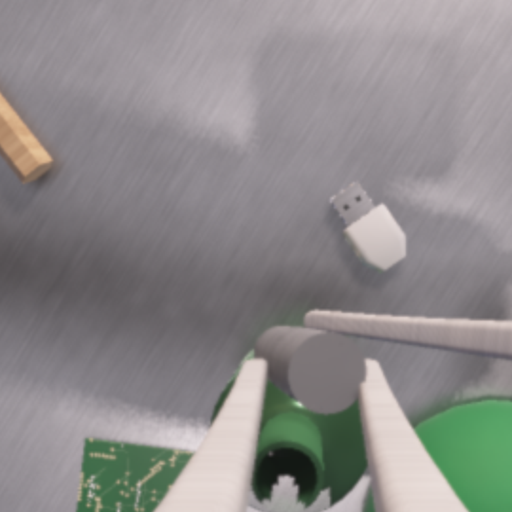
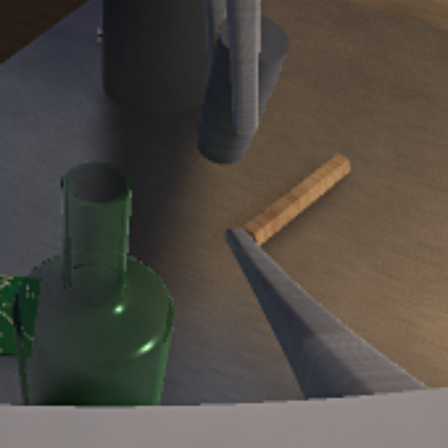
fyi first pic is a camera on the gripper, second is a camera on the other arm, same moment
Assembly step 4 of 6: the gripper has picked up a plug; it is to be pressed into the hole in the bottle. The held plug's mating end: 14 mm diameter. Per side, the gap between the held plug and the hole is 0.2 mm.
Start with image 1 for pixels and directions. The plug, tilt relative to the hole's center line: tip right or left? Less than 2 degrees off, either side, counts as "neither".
left
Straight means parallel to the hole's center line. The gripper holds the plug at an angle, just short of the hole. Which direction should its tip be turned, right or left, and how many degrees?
Right, 16 degrees
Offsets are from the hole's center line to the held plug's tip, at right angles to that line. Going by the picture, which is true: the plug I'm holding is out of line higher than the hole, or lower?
higher
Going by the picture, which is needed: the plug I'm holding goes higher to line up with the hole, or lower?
lower
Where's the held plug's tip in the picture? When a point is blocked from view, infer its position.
(281, 353)
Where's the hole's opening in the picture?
(286, 477)
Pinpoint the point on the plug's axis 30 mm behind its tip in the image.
(319, 369)
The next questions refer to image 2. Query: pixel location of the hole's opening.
(96, 183)
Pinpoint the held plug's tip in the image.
(221, 144)
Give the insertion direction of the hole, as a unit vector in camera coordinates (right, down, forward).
[-0.03, 0.78, 0.63]
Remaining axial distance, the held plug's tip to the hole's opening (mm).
10.1 mm
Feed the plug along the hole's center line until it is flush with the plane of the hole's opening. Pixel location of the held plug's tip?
(215, 177)
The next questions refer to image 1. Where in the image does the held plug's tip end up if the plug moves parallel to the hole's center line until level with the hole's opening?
(282, 349)
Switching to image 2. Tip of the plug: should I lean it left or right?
Right.
